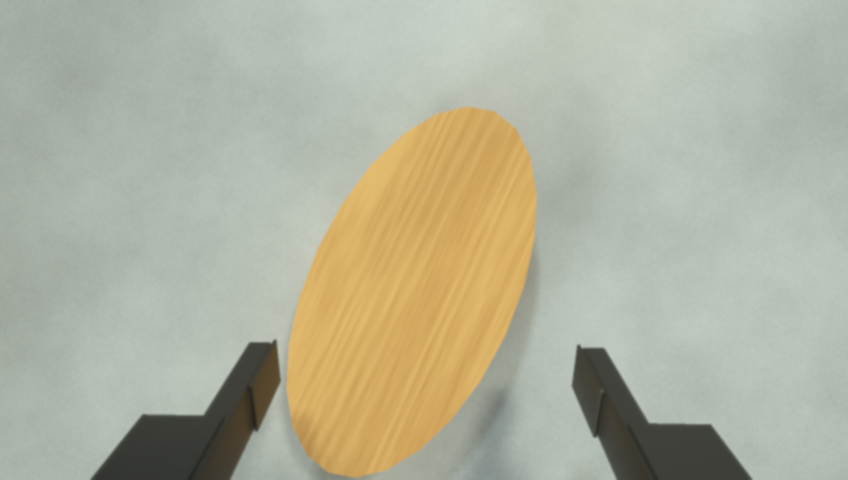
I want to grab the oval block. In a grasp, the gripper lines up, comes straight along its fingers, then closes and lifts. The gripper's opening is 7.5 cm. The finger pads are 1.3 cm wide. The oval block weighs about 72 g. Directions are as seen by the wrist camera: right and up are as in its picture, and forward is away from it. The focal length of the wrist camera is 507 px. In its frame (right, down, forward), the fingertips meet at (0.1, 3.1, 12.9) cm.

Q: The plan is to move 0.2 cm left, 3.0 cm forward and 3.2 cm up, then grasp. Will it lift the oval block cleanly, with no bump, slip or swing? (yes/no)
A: yes
